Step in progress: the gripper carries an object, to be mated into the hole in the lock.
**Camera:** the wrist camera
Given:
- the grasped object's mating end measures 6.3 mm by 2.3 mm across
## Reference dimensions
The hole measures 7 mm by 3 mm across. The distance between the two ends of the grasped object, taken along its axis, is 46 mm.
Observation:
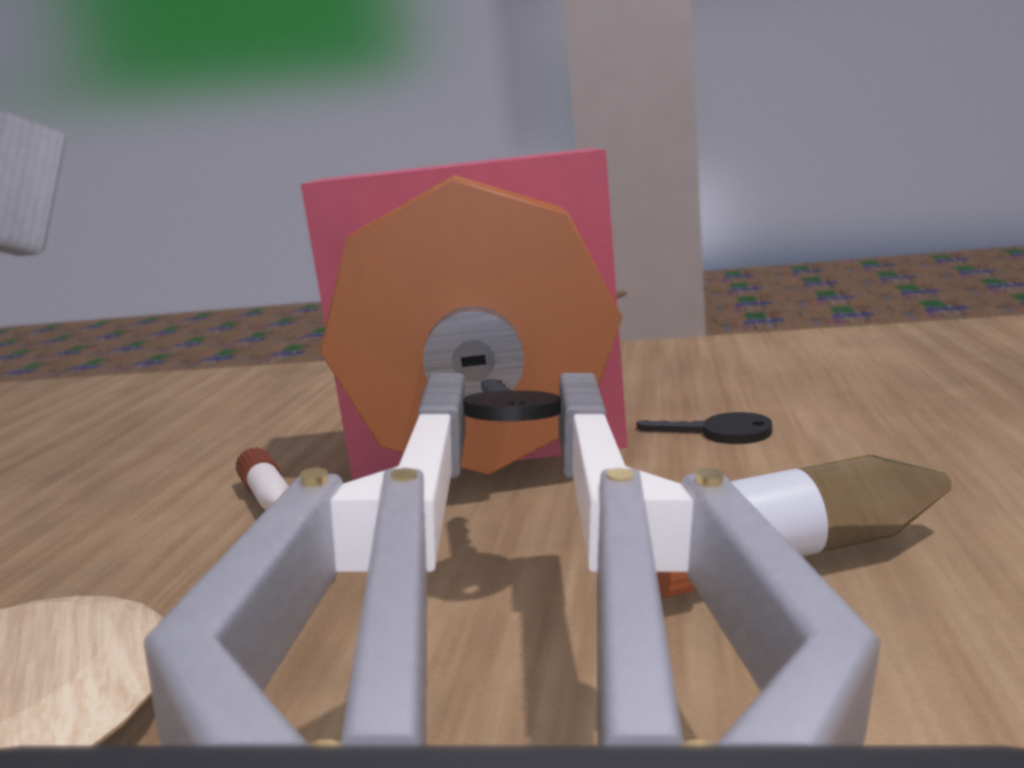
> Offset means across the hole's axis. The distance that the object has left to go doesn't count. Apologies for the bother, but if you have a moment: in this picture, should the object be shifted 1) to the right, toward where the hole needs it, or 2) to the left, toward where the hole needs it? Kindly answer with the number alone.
2
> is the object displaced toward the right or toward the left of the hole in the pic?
toward the right
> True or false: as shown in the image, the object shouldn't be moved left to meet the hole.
False
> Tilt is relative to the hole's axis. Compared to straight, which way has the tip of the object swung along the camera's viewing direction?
Away from the camera
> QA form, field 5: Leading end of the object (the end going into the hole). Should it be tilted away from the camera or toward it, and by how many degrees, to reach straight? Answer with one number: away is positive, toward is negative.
-8°
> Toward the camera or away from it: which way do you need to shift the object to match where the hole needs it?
Toward
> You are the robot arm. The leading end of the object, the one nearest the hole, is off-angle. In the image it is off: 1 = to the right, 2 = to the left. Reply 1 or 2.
2
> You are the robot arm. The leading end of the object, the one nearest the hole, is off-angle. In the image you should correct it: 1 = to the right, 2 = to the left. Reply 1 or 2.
1
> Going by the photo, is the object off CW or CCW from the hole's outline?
It's off 6° CW.
